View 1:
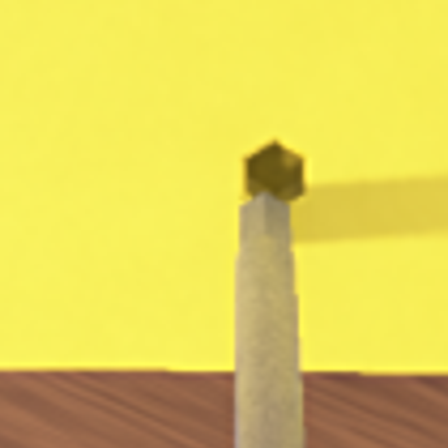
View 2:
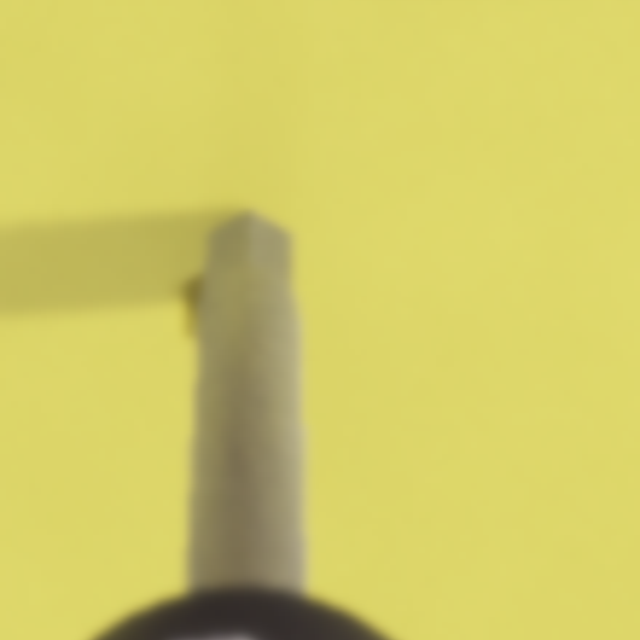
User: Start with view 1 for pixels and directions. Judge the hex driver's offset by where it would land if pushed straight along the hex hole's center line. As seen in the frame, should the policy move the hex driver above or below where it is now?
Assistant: Above
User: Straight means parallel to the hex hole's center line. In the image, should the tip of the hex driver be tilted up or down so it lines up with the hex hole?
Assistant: down
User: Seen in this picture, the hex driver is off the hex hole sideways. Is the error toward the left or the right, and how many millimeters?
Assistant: Toward the left, 1.0 mm
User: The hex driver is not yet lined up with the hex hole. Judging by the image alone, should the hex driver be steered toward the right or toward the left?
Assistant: Toward the right
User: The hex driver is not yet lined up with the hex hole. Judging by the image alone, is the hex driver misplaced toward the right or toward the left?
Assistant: Toward the left
